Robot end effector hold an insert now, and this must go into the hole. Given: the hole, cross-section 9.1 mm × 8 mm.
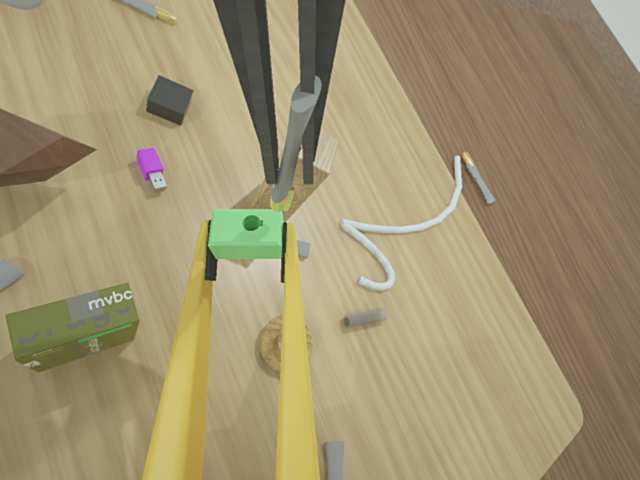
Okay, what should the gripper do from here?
Tilt the insert's rear end 10 deg left and 6 deg to the far side, pivoting on its tip. Twist it 23 deg counterclockwise, as seen from its rear end. Move the insert 12.5 mm left and 0.8 mm to the near side. Then slide it straight in.
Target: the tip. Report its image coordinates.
(277, 206)
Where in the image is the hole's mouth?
(251, 222)
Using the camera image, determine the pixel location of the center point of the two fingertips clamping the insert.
(291, 176)
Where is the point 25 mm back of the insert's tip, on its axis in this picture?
(285, 174)
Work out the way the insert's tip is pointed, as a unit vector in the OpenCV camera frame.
[-0.19, 0.38, 0.91]
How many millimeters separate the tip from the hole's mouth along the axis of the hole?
7.6 mm
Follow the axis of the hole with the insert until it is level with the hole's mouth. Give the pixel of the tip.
(279, 214)
